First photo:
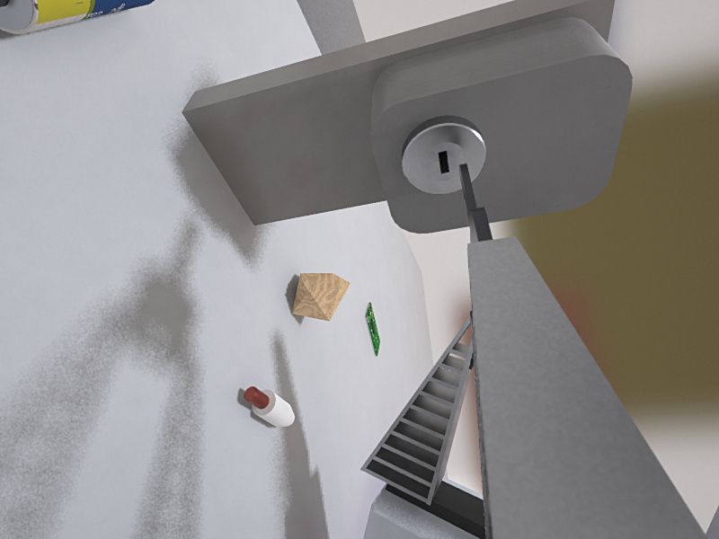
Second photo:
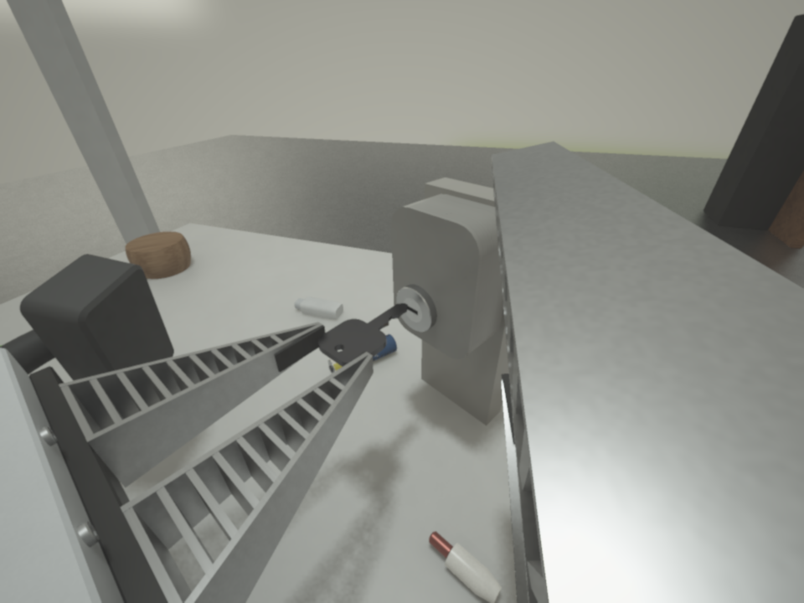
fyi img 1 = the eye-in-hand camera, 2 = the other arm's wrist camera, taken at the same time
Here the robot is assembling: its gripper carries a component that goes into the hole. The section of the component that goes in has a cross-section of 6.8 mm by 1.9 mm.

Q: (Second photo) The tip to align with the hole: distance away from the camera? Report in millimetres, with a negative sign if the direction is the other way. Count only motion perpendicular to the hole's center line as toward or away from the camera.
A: 3.1
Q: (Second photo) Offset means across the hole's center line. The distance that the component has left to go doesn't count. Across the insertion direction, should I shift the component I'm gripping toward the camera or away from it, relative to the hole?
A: I should shift it away from the camera.
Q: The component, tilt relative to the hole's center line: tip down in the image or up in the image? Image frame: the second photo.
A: up
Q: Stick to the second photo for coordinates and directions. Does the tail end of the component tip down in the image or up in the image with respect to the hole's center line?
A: down
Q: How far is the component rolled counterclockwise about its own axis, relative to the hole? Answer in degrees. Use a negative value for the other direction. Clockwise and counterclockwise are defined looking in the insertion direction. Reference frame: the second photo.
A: -1.5
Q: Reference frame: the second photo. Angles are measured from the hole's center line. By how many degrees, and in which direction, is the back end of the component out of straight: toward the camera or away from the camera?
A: 4.7°, toward the camera
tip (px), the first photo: [462, 166]
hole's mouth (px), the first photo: [443, 162]
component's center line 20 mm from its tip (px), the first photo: [474, 220]
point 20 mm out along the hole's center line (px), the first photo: [451, 208]
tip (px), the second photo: [406, 305]
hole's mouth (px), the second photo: [412, 310]
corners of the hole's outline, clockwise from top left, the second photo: [407, 305], [418, 311], [418, 315], [407, 309]
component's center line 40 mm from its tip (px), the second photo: [342, 348]
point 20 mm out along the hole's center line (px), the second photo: [381, 328]
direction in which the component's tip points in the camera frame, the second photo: [0.64, -0.42, 0.64]
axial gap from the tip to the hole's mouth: 3.9 mm
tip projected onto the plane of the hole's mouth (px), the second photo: [412, 302]
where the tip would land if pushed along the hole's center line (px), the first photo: [460, 158]
